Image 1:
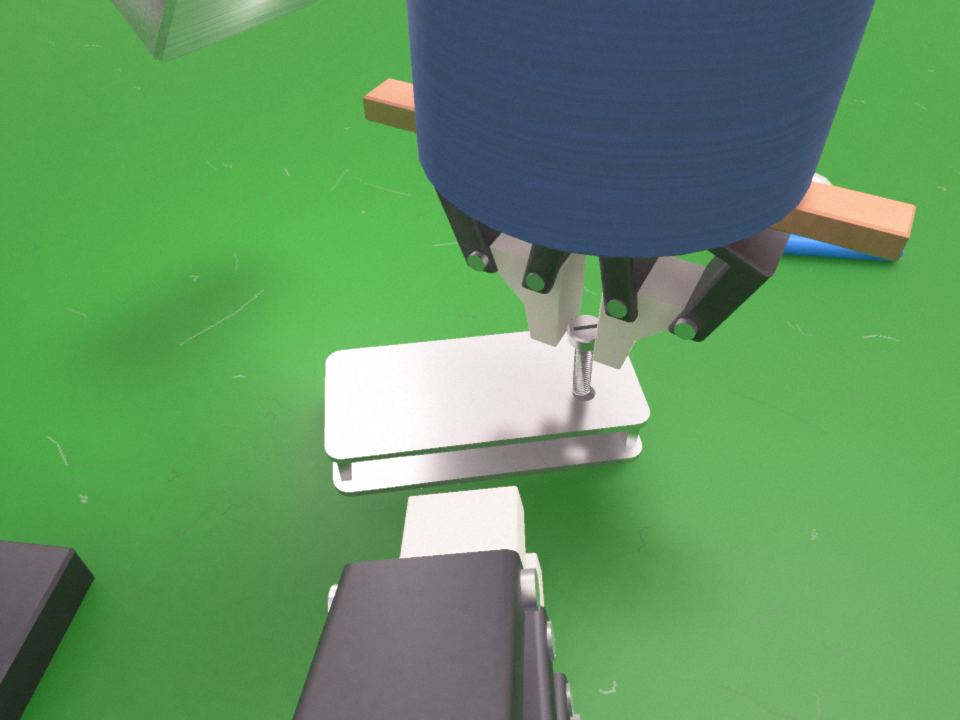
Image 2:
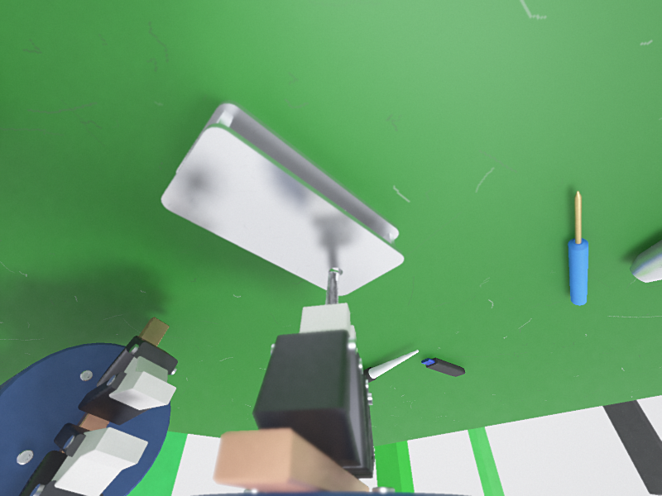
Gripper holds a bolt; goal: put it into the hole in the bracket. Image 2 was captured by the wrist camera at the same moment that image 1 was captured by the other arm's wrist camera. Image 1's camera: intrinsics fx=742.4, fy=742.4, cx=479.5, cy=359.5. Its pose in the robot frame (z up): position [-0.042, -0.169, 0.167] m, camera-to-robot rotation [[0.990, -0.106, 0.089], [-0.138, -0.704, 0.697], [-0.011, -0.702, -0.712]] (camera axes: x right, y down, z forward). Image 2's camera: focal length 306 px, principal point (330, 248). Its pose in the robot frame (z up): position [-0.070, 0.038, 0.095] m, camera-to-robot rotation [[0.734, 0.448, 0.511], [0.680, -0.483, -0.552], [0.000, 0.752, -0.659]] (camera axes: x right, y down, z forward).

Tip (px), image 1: (580, 389)
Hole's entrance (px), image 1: (583, 392)
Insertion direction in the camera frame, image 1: [0.01, 0.70, 0.71]
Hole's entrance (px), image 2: (335, 272)
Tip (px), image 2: (333, 274)
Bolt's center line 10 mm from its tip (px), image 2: (332, 294)
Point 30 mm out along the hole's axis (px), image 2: (336, 338)
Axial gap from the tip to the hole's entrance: 1.6 mm
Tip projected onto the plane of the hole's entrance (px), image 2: (333, 271)
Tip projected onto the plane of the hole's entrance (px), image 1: (580, 393)
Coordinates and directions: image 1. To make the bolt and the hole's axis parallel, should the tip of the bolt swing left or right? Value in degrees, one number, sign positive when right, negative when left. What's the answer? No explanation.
-1
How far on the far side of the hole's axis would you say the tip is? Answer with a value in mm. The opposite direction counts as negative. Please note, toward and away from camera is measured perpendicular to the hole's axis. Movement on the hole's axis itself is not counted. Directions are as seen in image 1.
-0.4
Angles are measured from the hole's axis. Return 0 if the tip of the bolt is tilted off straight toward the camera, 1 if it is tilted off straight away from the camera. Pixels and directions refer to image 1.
1
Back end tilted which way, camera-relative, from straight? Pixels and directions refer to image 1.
Toward the camera.
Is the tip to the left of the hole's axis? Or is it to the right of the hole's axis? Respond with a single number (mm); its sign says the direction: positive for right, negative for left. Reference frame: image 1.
-0.9
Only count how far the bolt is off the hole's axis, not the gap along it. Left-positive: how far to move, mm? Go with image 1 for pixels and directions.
-0.9 mm
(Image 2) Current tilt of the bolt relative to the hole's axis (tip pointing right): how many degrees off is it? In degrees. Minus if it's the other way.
4
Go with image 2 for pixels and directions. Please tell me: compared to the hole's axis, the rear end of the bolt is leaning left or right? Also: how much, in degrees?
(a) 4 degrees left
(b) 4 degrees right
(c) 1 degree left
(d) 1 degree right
a
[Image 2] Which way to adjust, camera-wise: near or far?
Far.
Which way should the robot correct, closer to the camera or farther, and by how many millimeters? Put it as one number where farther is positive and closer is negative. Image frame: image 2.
+0.6 mm
